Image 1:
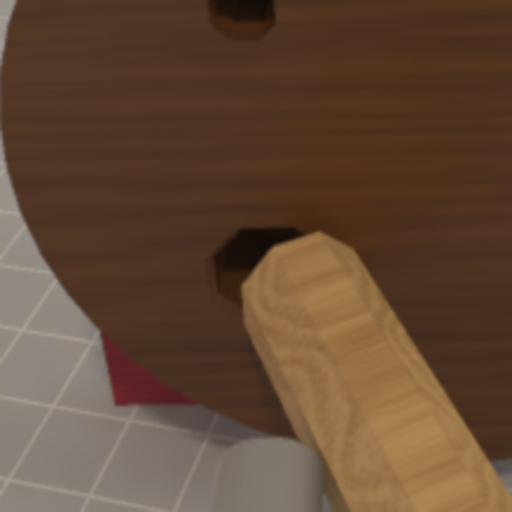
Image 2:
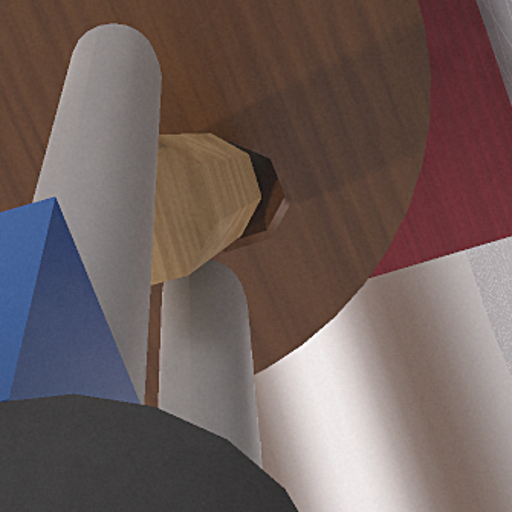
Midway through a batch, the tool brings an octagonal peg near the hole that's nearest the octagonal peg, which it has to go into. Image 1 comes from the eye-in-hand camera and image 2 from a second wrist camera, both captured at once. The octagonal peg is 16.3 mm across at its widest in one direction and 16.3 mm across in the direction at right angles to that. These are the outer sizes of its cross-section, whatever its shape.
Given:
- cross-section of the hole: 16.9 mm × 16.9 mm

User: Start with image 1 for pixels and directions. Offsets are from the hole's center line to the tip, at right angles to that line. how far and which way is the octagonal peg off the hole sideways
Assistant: 4 mm right

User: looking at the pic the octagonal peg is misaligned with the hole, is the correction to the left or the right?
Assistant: to the left

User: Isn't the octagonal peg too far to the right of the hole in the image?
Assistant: Yes

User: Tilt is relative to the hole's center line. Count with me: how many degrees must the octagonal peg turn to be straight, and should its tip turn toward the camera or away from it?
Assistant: 6 degrees, toward the camera.

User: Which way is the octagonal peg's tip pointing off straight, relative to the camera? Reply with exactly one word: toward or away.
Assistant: away

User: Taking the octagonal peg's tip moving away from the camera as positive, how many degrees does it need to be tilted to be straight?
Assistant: -6°

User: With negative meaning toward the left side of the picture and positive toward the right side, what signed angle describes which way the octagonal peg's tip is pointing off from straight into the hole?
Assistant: -26°

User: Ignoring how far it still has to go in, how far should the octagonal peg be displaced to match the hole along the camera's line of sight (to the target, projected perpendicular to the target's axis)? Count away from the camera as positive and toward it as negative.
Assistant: +3 mm

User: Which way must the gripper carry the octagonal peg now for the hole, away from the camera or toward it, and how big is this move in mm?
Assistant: Away from the camera, 3 mm.

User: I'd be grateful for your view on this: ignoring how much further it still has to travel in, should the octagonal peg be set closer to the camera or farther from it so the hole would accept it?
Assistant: farther
